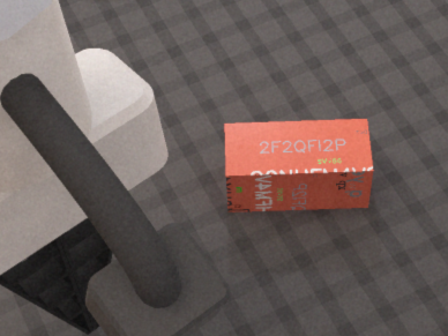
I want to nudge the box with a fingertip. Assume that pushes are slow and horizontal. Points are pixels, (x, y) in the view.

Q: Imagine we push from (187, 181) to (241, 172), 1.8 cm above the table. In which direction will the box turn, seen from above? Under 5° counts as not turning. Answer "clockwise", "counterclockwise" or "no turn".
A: no turn
